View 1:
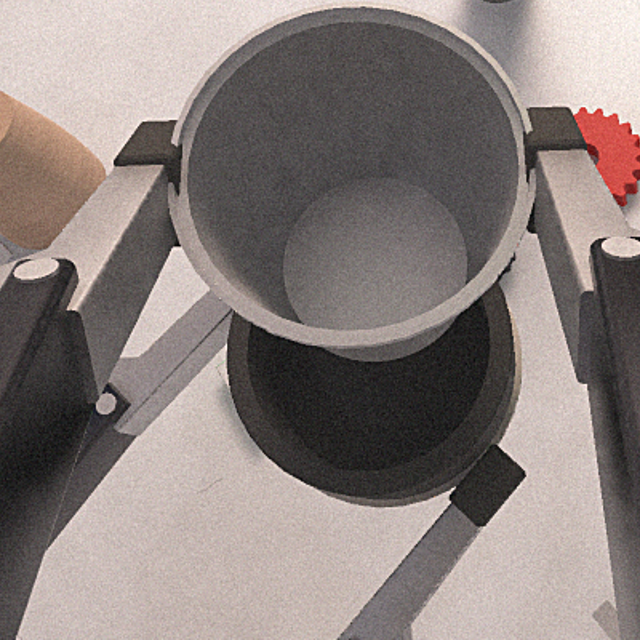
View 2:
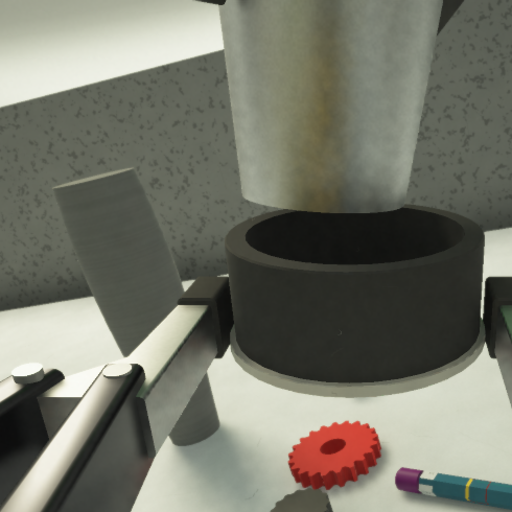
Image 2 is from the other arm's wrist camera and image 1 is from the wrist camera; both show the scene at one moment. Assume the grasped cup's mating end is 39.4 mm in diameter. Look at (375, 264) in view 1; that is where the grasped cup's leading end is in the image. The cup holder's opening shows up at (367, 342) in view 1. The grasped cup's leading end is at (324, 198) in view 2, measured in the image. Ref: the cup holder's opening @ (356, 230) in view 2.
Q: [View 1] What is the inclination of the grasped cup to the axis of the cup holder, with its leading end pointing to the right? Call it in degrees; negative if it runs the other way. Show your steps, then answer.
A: Leading end at (375, 264)
50 mm back along its center line: (355, 176)
If it were straight, that would be at (322, 176)
The difference has a component of 32.9 px to the right
At about 6.43 px/mm, that's 32.9 / 6.43 = 5.1 mm
Its tail end leans asin(5.1 / 50) = 6° that way, so its leading end points to the left
Answer: -6
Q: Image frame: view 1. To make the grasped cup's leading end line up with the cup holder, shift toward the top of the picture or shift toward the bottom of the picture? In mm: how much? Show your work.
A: Leading end at (375, 264), cup holder at (367, 342)
Gap along the axis ≈ 4.6 mm
Pushed straight in, it lands at (379, 270)
Its miss has a component of 71.4 px toward the top of the picture
Scale that way ≈ 4.79 px/mm
Offset = 71.4 / 4.79 = 14.9 mm
Answer: Down, 14.9 mm
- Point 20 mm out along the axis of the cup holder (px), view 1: (348, 321)
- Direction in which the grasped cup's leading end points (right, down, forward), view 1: [0.00, 0.36, 0.93]
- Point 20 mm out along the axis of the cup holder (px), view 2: (353, 140)
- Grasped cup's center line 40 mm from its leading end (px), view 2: (330, 17)
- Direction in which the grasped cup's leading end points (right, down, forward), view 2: [-0.08, 0.94, 0.34]
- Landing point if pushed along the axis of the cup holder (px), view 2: (325, 216)
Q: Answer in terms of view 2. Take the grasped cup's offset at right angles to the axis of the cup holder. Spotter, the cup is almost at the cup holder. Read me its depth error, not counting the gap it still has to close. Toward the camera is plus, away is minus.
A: -13.3 mm
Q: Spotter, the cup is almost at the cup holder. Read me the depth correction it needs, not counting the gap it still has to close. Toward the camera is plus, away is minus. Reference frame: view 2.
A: +13.3 mm
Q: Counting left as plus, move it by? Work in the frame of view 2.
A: -7.1 mm
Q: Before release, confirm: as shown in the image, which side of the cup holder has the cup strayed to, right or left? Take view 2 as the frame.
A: Left
